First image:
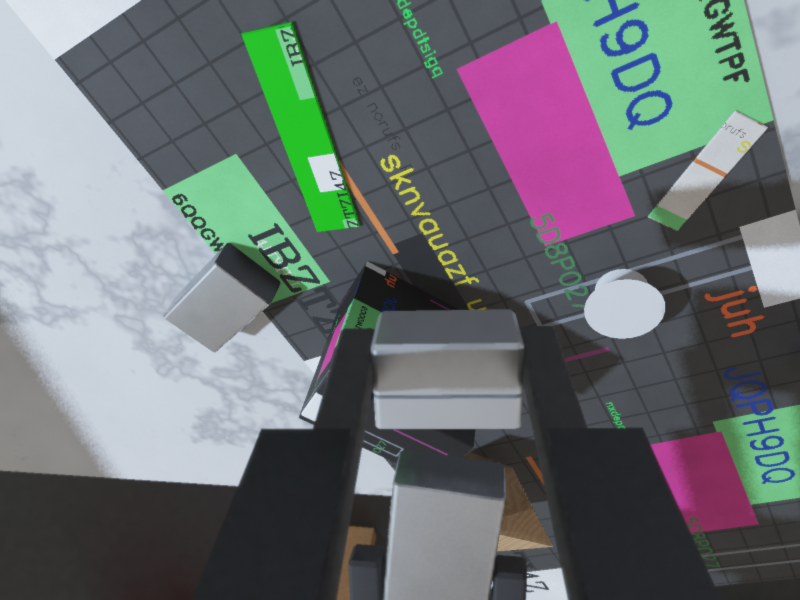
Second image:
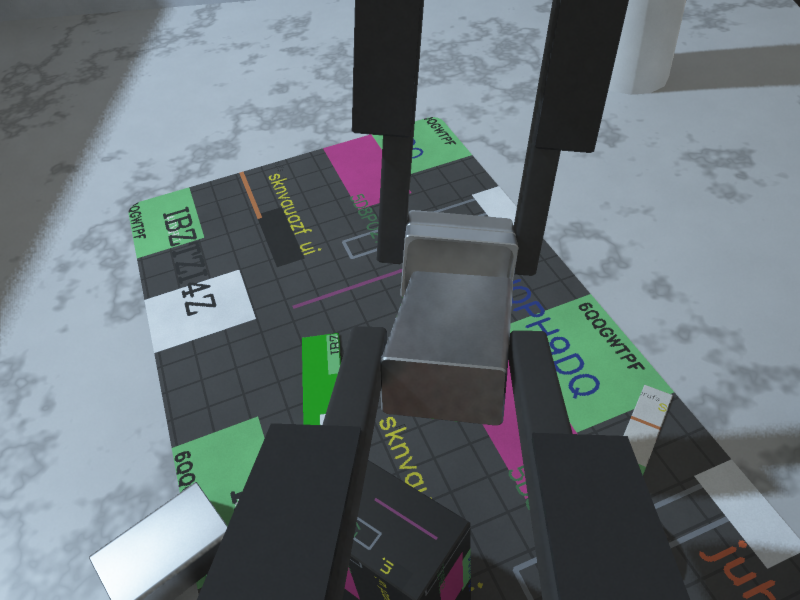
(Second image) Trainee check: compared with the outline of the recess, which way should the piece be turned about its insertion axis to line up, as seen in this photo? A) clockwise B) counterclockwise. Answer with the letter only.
A
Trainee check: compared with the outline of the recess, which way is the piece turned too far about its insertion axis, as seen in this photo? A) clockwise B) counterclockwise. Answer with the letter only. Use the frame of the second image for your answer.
B
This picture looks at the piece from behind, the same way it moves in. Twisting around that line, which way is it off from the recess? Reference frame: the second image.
Counterclockwise.
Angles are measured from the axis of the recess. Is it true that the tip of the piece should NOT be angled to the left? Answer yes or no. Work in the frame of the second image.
no
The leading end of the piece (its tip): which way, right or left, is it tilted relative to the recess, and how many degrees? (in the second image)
Right, 6°
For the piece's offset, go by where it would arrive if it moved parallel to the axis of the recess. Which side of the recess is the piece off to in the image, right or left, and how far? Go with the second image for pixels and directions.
Right, 1 mm
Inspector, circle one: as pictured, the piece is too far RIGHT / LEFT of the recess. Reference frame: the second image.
Right
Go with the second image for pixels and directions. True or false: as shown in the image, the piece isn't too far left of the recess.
True
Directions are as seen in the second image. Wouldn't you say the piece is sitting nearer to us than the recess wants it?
Yes
